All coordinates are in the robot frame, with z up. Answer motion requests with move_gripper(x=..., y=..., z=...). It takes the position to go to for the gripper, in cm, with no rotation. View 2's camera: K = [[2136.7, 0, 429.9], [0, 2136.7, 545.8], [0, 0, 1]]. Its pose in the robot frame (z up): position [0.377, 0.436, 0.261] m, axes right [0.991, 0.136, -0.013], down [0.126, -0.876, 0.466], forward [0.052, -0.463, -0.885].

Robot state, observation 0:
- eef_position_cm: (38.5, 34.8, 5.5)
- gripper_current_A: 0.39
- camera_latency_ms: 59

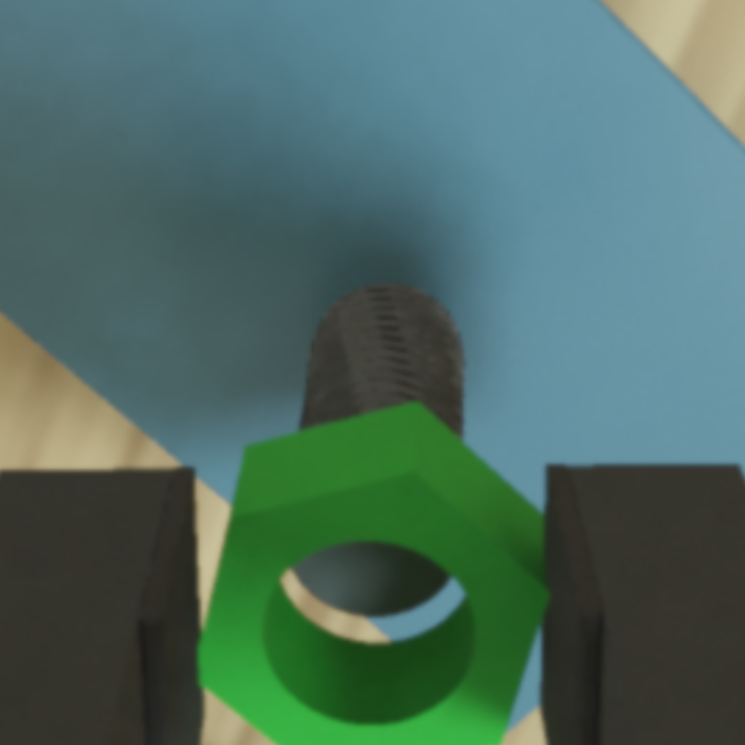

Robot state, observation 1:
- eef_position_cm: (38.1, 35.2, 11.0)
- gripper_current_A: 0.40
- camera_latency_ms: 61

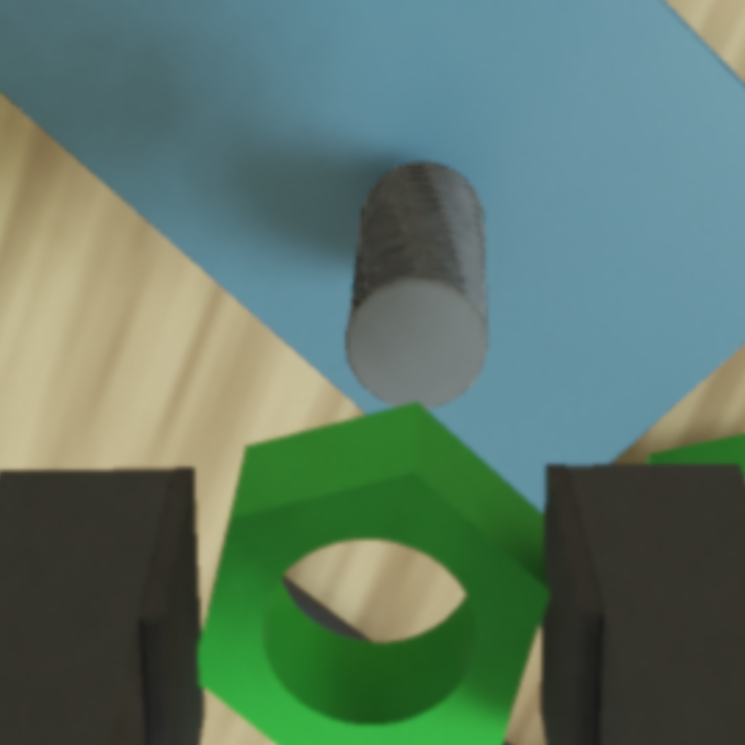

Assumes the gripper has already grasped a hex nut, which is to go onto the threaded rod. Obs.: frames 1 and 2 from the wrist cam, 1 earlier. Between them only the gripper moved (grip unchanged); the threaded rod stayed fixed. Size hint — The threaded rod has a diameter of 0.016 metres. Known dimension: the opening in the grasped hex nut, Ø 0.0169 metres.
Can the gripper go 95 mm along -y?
move_gripper(x=38.1, y=25.7, z=11.0)
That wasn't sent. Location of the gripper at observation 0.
(38.5, 34.8, 5.5)
